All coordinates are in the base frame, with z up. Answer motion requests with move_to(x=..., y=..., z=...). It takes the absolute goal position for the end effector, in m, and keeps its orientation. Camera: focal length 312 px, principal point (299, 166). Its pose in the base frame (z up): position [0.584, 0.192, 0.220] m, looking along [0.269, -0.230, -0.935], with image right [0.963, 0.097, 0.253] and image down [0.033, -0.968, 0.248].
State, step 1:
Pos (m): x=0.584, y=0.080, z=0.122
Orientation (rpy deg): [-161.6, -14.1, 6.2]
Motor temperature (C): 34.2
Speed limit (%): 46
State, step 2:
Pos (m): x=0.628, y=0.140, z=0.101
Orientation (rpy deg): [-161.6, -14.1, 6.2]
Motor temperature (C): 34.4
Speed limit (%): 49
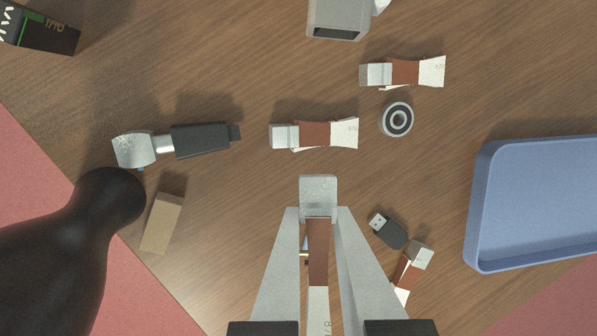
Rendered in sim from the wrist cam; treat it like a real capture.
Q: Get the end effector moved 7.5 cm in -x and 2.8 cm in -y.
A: move_to(x=0.553, y=0.112, z=0.101)
